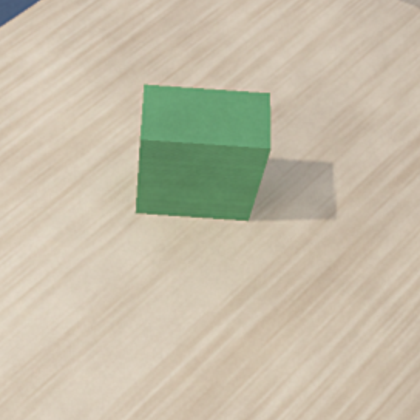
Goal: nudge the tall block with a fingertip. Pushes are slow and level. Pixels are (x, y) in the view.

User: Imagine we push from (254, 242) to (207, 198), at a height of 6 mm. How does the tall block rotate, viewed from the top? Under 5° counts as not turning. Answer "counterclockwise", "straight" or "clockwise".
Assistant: counterclockwise
